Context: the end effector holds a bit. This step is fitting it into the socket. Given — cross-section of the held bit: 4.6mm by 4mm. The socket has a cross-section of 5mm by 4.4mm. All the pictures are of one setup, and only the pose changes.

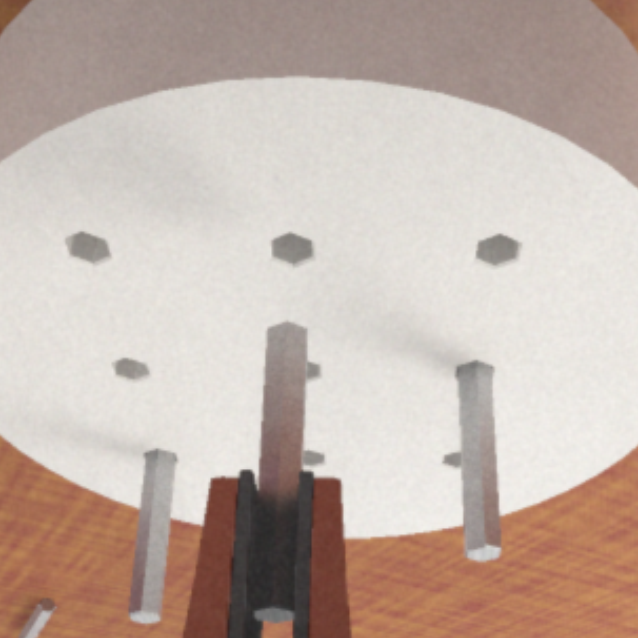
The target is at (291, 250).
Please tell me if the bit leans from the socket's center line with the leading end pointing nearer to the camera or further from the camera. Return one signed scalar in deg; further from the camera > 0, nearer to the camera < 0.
0.0
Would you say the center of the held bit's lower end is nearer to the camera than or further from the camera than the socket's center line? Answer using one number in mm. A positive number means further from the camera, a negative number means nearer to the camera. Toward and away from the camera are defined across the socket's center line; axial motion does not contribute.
0.0
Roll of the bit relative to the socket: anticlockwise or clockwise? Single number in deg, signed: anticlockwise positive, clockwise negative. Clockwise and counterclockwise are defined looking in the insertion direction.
0.0
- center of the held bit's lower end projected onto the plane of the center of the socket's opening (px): (291, 250)

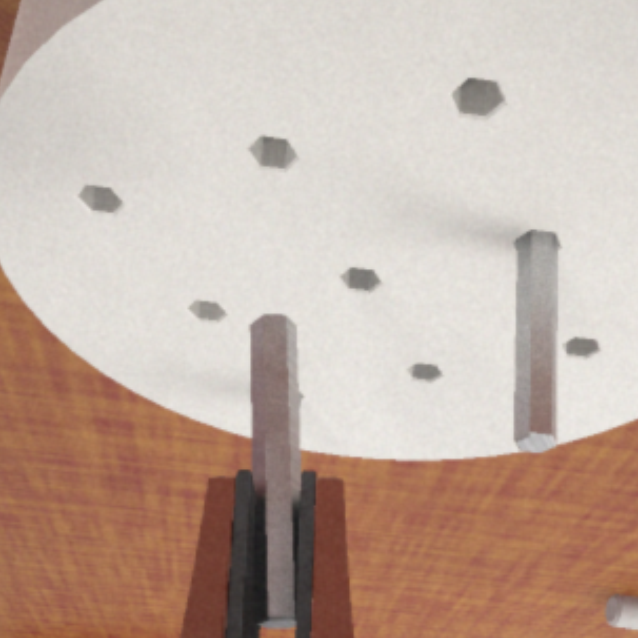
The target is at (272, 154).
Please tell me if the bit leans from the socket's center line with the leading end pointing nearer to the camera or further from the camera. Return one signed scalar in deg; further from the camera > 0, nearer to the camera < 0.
-2.7
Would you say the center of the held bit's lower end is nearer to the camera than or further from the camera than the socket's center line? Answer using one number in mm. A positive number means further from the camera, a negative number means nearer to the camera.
+3.4
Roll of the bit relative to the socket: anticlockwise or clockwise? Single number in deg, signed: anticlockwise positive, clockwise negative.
-1.6
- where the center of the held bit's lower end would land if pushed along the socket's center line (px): (290, 180)

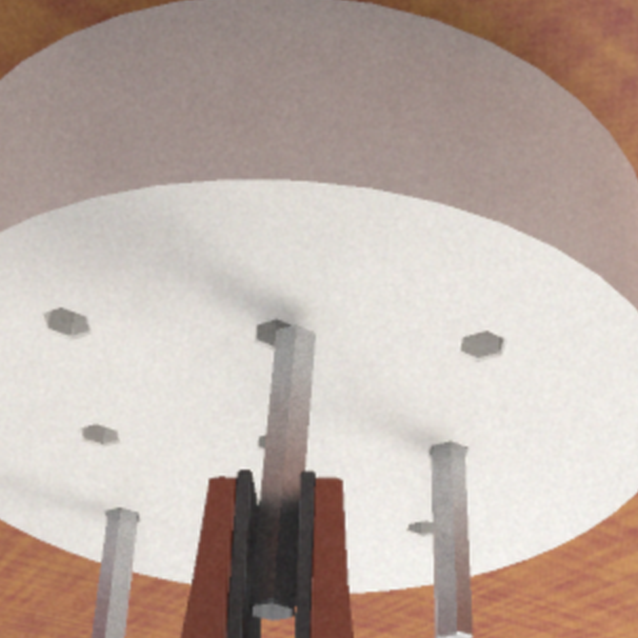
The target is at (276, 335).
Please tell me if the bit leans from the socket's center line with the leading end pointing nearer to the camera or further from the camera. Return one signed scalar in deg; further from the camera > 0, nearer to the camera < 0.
+2.1
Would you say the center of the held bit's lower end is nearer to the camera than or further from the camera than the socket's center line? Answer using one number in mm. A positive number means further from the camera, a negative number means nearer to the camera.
-2.3
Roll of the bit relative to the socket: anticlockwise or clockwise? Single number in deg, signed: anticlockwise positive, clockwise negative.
-0.3
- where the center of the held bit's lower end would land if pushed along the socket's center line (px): (296, 323)

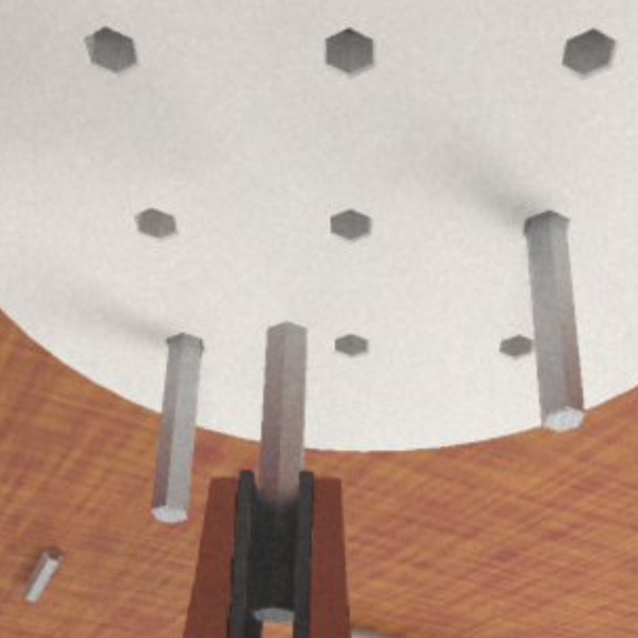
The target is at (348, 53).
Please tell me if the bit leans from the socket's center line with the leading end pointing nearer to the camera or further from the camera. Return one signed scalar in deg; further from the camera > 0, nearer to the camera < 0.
0.0
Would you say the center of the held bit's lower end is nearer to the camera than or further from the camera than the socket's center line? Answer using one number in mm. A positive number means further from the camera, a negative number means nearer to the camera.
+19.8
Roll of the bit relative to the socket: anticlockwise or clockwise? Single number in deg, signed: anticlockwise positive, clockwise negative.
0.0
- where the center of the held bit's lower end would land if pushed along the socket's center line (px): (293, 206)

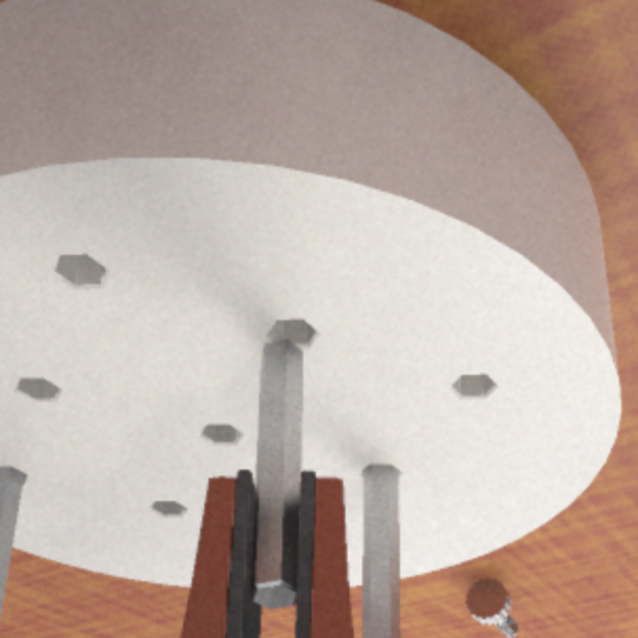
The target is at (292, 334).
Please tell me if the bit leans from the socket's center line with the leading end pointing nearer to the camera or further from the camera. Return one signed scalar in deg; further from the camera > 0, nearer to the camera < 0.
+11.7
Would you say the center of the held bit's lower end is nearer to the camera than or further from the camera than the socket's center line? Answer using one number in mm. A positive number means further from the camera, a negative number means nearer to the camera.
+2.7
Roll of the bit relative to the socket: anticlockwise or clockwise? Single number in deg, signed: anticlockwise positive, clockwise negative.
+9.9
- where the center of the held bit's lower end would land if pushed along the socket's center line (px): (282, 349)

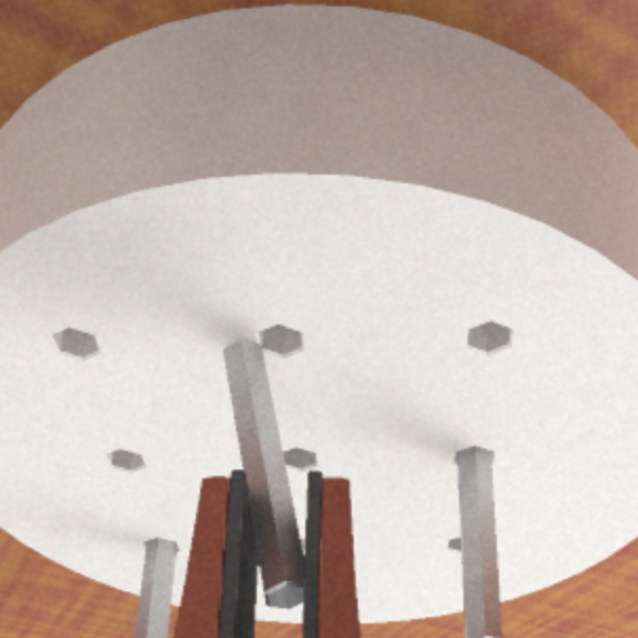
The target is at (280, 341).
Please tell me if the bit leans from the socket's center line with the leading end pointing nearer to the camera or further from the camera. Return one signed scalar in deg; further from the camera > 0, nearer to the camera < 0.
+7.7
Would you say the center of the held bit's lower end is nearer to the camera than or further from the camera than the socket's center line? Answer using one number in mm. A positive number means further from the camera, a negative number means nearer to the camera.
+0.6
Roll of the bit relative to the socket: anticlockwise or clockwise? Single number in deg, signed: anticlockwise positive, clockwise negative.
-2.0
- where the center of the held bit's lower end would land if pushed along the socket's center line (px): (243, 342)

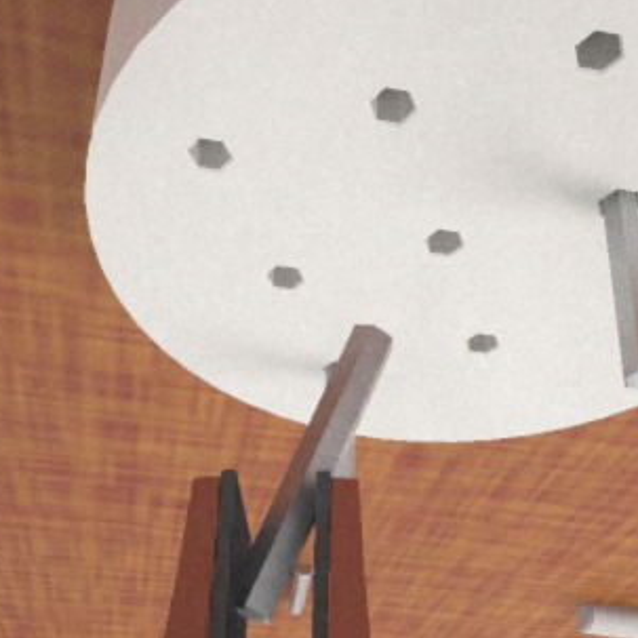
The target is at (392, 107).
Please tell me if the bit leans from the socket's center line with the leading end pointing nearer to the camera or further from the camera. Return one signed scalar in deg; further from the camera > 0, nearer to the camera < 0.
-7.2
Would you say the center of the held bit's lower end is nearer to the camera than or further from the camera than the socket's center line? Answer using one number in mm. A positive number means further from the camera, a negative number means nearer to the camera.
+2.9
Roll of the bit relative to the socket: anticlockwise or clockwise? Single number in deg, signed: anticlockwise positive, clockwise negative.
-18.7
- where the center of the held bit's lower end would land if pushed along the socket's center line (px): (375, 129)

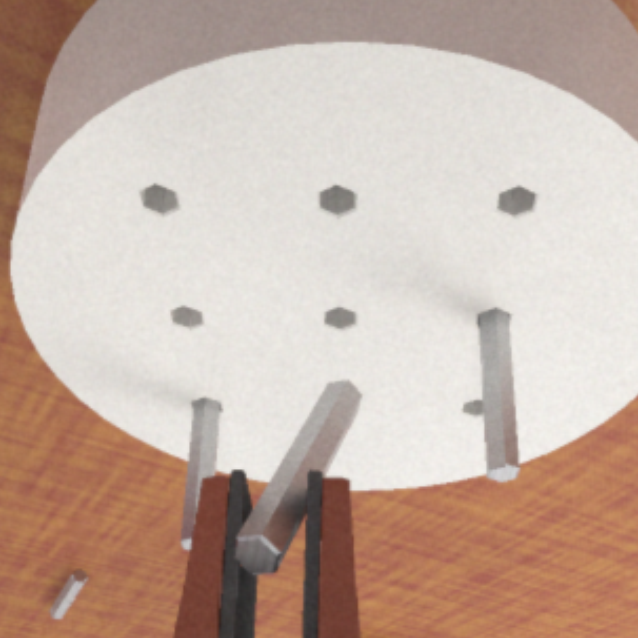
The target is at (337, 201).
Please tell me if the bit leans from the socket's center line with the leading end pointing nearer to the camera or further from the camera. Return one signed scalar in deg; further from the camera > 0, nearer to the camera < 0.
+28.3
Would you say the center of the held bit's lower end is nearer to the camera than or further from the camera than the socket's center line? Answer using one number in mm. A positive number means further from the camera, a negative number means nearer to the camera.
0.0
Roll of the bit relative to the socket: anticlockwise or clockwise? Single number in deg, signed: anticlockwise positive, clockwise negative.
-10.4
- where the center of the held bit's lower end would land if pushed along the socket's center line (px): (347, 202)
